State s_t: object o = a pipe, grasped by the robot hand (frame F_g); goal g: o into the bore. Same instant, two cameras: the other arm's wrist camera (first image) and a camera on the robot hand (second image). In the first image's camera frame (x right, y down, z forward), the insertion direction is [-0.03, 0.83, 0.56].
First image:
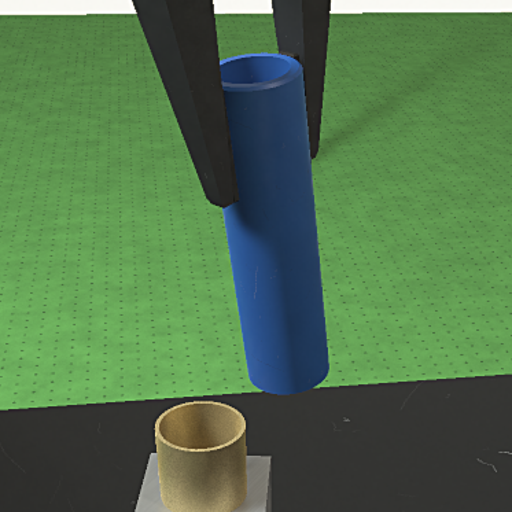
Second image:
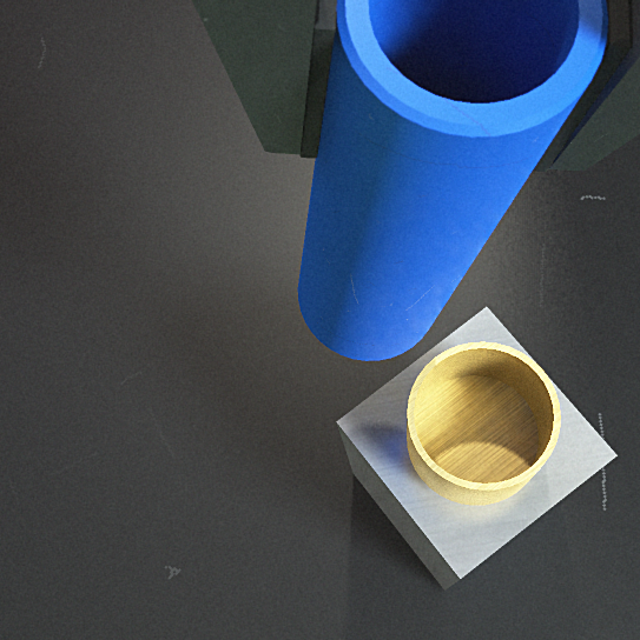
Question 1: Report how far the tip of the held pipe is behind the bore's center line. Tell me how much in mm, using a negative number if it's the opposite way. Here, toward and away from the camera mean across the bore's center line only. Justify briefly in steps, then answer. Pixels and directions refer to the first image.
Bottom at (288, 369), bore at (200, 425)
Gap along the axis ≈ 18.3 mm
Pushed straight in, it lands at (288, 419)
Its miss has a component of 4.2 px away from the viewer
Scale that way ≈ 1.76 px/mm
Offset = 4.2 / 1.76 = 2.4 mm
Final answer: 2.4
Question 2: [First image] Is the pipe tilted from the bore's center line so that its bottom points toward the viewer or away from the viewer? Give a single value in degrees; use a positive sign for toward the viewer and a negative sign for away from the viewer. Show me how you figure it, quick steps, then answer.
If it were straight, the pipe would be seen about 59° from end-on
It's seen about 54° from end-on
Its tail end leans 59 - 54 = 5° toward the viewer, so its bottom points away from the viewer
Final answer: -5
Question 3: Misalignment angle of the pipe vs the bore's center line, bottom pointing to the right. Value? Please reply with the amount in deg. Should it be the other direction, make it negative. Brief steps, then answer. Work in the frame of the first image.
Bottom at (288, 369)
50 mm back along its center line: (270, 223)
If it were straight, that would be at (289, 215)
The difference has a component of 19.6 px to the left
At about 3.61 px/mm, that's 19.6 / 3.61 = 5.4 mm
Its tail end leans asin(5.4 / 50) = 6° that way, so its bottom points to the right
Final answer: 6
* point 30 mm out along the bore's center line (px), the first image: (195, 341)
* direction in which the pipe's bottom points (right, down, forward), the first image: [0.07, 0.77, 0.64]
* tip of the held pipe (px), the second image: (368, 292)
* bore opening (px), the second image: (483, 414)
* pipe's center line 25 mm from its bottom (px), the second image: (385, 246)
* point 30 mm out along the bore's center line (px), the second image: (497, 378)
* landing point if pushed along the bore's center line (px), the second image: (371, 320)
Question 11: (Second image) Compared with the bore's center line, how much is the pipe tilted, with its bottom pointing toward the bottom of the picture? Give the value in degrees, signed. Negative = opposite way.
-1
